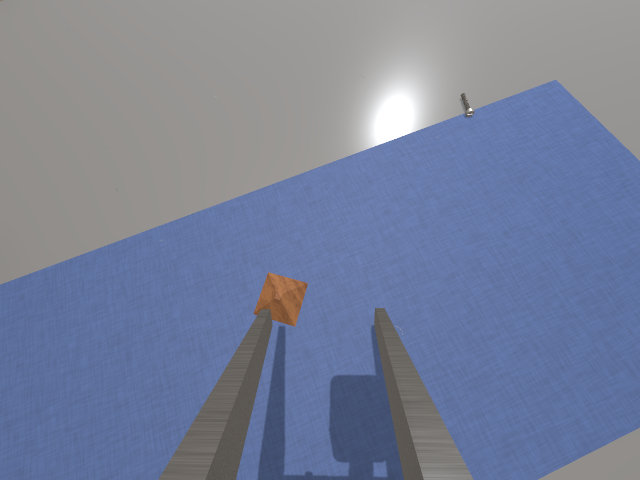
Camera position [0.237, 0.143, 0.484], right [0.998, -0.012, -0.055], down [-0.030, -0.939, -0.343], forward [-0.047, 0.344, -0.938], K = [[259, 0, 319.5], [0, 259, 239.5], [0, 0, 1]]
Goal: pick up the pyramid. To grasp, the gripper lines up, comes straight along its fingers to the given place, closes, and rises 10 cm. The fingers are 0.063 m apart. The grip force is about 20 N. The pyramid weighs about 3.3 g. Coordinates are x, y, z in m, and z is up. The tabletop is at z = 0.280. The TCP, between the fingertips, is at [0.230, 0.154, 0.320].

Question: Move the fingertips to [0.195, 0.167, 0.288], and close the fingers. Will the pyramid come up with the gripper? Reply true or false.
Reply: false

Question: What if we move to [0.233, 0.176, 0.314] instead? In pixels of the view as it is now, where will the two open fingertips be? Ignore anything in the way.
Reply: [279, 282] and [375, 280]

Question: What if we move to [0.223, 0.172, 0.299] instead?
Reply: [269, 291] and [358, 290]
